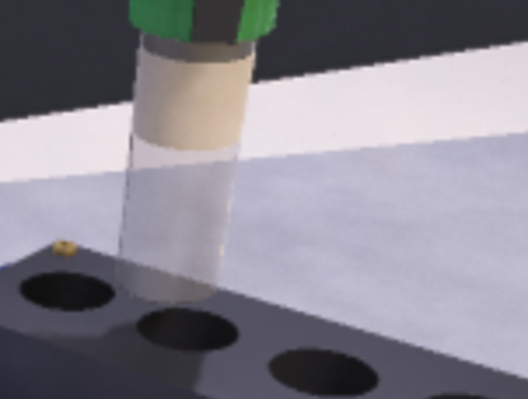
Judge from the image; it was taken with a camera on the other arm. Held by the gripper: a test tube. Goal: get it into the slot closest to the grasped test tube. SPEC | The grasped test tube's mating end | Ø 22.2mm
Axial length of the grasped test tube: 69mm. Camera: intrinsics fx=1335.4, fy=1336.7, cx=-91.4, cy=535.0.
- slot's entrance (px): [187, 329]
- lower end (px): [166, 284]
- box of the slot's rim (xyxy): [136, 308, 239, 352]
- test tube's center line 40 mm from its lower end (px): [190, 101]
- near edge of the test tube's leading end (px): [163, 304]
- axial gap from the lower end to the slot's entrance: 10.8 mm
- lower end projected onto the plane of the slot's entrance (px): [160, 329]

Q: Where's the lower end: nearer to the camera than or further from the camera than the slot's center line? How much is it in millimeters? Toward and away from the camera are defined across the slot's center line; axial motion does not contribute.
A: nearer, 1.6 mm
